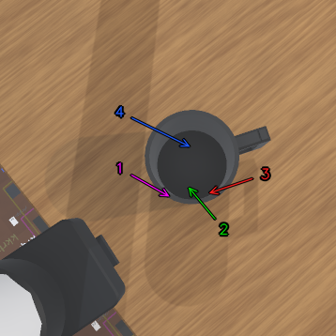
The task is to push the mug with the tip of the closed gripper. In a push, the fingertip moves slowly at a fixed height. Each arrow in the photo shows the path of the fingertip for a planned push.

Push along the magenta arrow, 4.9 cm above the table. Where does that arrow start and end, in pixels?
From (131, 175) to (168, 195)

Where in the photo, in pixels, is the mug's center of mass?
(199, 159)

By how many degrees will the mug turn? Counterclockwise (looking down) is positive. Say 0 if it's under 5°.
31
